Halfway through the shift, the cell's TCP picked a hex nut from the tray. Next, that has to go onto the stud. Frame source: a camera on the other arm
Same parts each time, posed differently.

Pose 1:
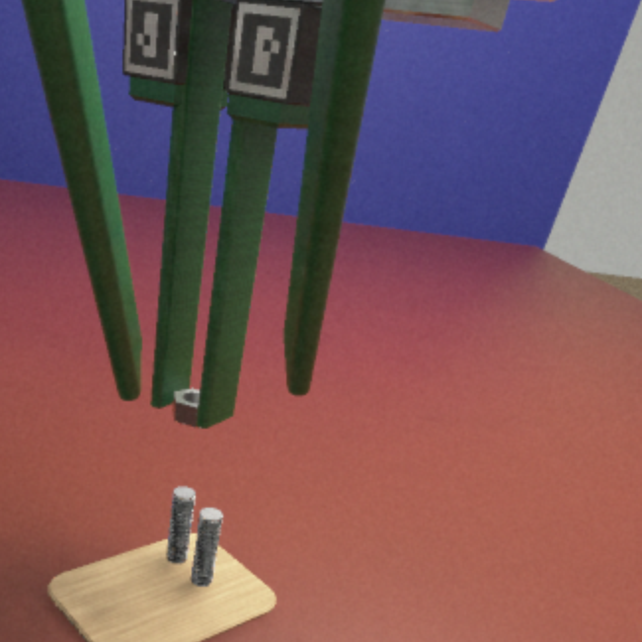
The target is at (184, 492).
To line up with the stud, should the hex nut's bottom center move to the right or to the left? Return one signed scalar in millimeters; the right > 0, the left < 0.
0.0
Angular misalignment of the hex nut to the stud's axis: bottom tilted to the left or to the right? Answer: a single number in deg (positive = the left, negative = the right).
0
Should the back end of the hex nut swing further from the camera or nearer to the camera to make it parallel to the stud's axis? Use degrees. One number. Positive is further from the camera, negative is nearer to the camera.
0
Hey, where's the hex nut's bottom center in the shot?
(193, 418)
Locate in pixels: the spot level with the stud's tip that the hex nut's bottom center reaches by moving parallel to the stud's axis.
(184, 492)

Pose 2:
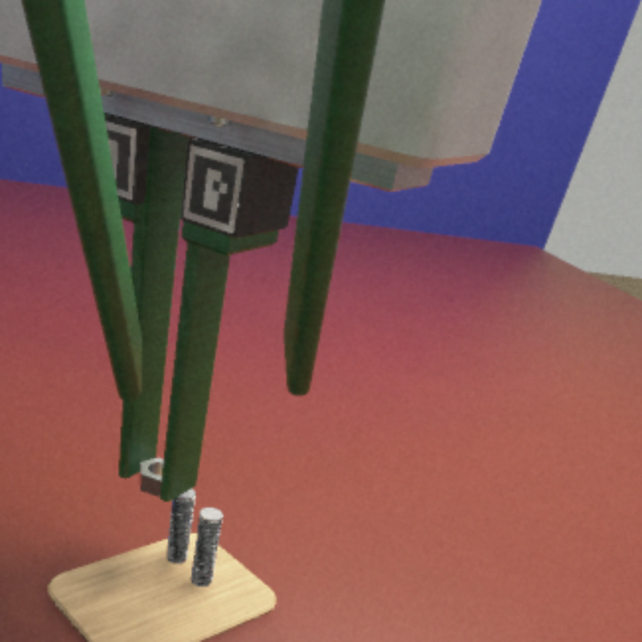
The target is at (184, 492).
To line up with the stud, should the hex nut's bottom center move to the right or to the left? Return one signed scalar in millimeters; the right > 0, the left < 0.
9.0
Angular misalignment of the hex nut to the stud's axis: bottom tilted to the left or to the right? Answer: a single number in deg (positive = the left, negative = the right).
1
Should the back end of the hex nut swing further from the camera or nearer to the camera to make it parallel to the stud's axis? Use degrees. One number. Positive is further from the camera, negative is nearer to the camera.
2
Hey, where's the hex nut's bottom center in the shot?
(158, 486)
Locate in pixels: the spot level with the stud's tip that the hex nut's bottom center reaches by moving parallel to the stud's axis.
(158, 491)

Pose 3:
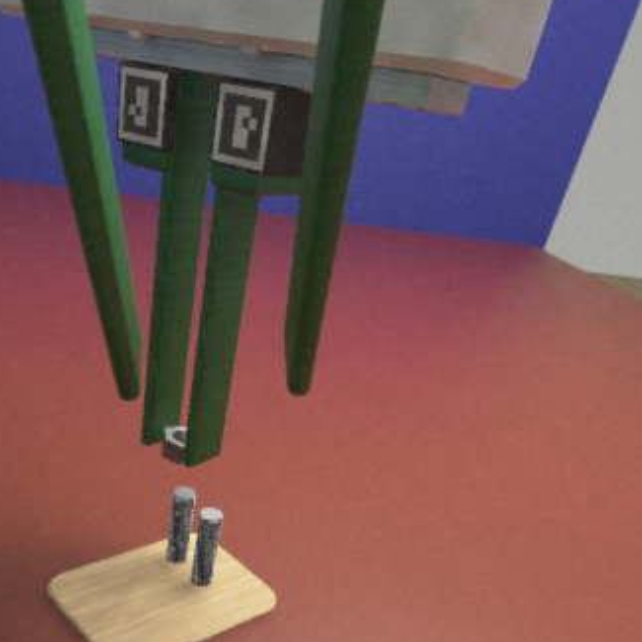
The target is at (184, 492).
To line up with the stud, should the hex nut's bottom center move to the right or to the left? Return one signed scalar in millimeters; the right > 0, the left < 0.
3.0
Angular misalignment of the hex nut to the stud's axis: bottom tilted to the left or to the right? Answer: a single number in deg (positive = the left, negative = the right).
8
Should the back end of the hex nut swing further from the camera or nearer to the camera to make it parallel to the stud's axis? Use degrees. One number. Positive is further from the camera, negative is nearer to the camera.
2
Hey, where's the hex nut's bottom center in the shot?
(179, 455)
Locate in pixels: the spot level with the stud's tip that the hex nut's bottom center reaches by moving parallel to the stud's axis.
(176, 488)

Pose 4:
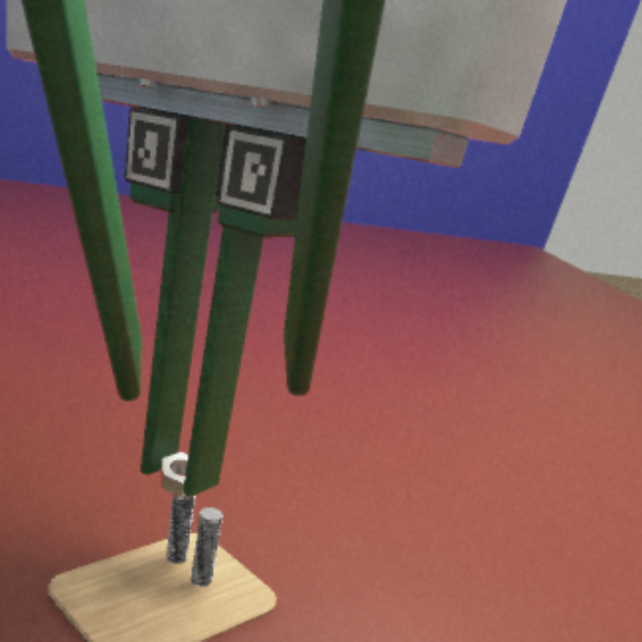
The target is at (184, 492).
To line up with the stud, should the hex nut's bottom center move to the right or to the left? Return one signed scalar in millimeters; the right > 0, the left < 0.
2.0
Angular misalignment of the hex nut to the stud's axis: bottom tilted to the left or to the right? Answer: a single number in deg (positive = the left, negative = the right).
3
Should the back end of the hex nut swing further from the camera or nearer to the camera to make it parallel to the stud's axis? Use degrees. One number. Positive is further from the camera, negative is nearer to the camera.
14
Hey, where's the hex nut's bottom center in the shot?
(179, 482)
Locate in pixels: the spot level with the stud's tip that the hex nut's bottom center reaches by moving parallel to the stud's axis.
(178, 492)

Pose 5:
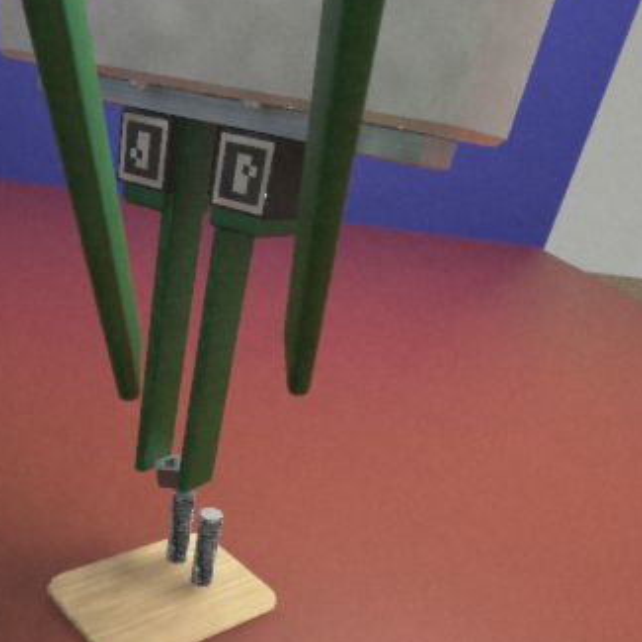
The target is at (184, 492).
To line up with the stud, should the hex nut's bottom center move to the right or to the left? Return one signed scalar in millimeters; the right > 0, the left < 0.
3.2
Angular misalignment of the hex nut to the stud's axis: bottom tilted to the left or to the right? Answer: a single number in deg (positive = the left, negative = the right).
-10
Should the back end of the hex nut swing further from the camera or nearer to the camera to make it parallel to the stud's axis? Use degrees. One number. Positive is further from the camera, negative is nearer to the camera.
-6
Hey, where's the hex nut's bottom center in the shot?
(176, 481)
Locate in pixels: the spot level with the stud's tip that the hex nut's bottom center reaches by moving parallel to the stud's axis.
(175, 489)

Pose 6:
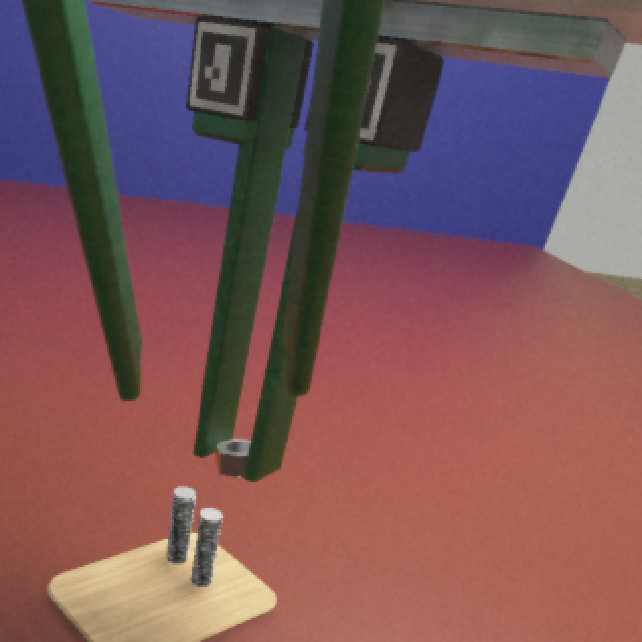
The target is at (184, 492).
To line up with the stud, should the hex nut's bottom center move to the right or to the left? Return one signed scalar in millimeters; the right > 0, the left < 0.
-16.3
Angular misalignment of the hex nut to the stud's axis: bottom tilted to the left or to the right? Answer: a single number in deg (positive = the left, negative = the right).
-8
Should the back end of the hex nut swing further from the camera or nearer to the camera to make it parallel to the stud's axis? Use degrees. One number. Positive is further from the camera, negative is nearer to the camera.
-5
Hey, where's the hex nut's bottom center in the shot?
(239, 468)
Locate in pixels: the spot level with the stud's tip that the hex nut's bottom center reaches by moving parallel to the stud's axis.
(228, 532)

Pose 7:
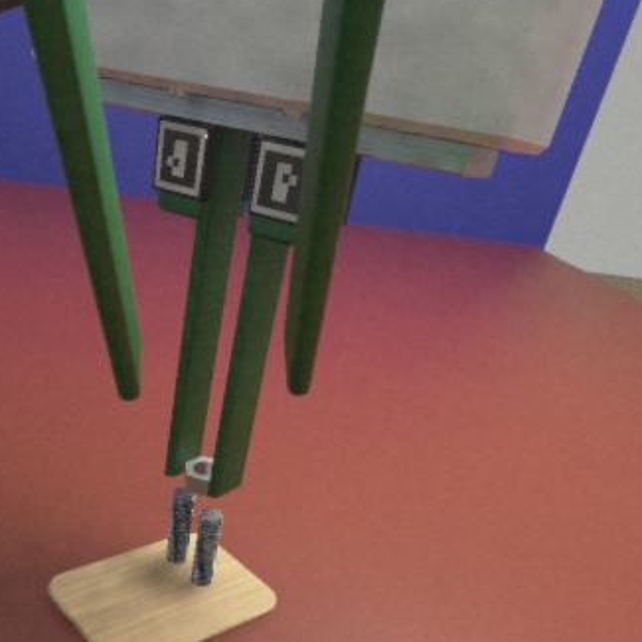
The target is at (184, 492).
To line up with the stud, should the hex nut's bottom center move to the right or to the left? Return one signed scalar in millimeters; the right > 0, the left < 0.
-6.5
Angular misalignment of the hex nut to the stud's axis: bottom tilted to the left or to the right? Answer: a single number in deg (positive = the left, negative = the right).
-4
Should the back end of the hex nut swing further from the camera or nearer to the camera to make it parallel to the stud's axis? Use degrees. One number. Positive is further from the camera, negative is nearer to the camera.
6
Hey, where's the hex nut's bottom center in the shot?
(204, 484)
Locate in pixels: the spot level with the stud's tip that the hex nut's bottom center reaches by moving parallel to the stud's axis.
(203, 492)

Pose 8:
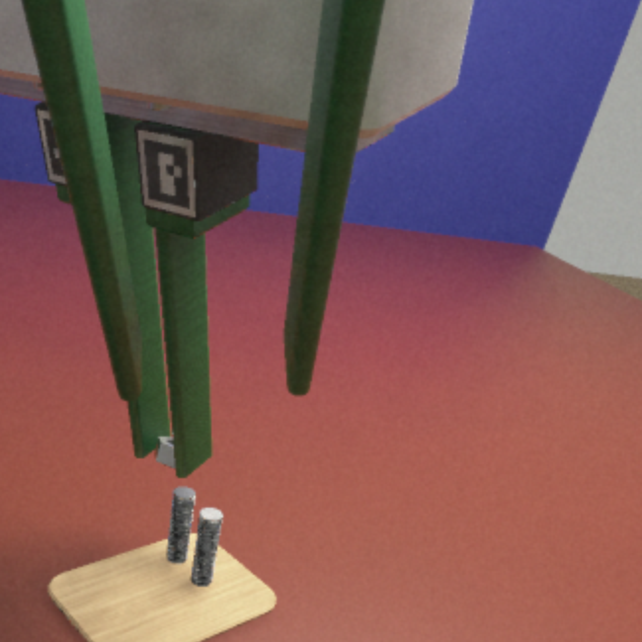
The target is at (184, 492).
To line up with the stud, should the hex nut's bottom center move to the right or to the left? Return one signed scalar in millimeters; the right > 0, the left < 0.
5.1
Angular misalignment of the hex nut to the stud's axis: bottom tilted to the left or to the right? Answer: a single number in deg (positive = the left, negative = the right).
10
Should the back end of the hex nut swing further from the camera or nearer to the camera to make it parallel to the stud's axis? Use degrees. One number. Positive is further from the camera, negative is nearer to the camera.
-13
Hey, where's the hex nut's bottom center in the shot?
(172, 462)
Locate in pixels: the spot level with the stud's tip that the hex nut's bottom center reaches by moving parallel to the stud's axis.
(170, 484)
